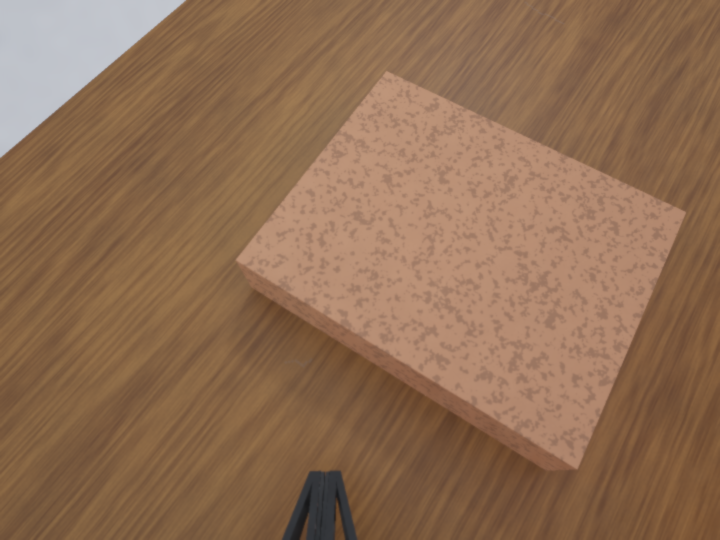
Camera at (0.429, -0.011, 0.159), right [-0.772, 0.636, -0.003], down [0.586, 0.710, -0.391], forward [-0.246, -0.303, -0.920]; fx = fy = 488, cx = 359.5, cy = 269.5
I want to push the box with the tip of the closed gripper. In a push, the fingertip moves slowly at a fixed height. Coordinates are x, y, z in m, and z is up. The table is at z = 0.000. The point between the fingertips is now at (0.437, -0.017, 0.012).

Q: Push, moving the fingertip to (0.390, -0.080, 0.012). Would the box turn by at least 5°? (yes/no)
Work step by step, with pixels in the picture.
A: The push goes from (325, 478) to (319, 228).
In the picture, it goes mostly up.
The center of mass is at (458, 251).
The push's line passes left of the center of mass.
Pushing up, left of the center of mass, turns it clockwise.
Answer: yes

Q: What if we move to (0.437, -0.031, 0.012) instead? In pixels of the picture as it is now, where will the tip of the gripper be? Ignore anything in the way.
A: (294, 436)
